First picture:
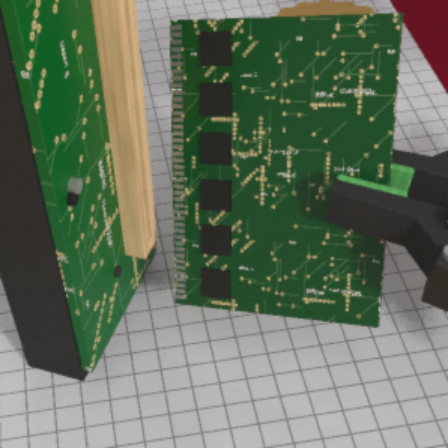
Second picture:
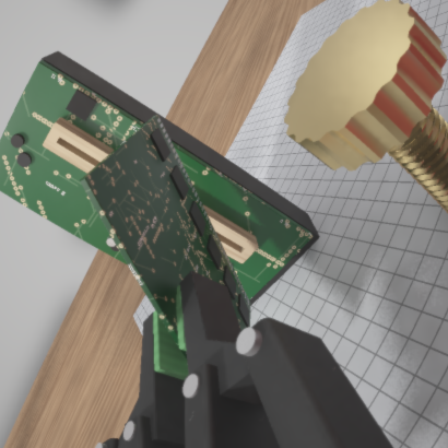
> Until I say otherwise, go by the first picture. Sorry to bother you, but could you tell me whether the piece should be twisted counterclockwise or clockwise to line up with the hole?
Counterclockwise
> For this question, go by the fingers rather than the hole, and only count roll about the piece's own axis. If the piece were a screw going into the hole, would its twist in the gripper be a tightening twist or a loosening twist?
It would be a tightening twist of 29 degrees.
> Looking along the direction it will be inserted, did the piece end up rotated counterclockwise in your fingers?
No
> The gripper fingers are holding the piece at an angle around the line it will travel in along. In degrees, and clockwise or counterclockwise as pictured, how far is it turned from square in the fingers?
29 degrees, clockwise
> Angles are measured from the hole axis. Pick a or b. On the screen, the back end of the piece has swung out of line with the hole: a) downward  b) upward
b
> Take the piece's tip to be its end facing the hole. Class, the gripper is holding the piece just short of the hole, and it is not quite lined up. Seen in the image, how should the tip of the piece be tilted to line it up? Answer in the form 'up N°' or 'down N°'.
up 8°
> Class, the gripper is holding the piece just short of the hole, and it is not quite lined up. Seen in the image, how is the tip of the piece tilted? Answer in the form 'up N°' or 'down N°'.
down 8°
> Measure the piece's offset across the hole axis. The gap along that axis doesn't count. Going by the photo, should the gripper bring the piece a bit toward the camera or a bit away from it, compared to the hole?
A bit toward the camera, 18 mm.
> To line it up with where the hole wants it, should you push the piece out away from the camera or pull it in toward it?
Pull in
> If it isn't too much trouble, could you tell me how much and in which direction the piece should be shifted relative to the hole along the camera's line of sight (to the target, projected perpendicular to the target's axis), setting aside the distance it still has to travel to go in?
18 mm toward the camera
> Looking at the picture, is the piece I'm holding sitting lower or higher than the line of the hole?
lower
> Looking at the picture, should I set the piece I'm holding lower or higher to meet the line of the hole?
higher
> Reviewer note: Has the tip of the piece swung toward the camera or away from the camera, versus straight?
The tip has swung 7° away from the camera.
